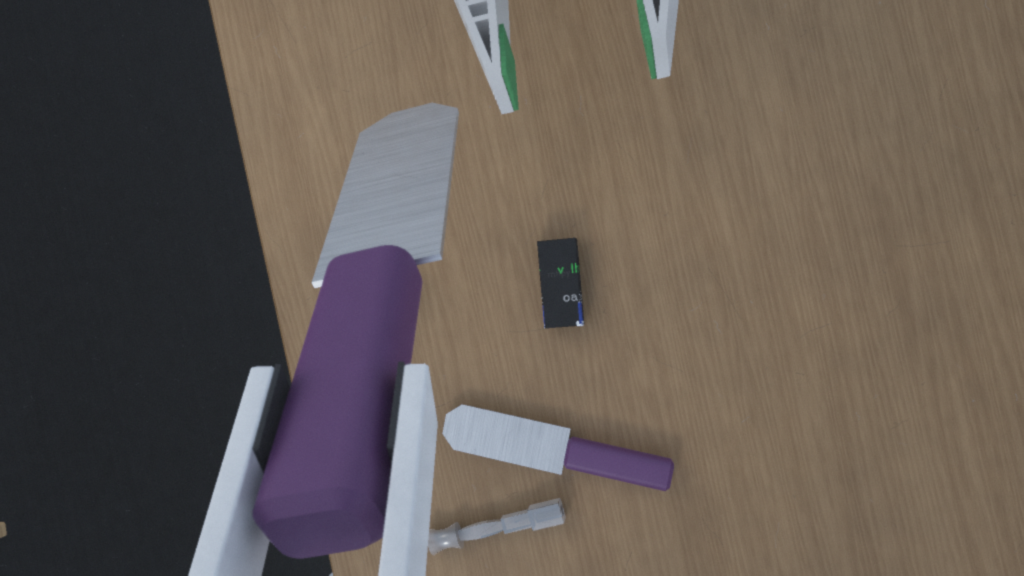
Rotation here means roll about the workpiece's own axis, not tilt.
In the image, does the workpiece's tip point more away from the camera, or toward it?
Away
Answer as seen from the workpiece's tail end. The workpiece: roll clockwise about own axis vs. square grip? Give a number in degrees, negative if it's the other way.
-13.6
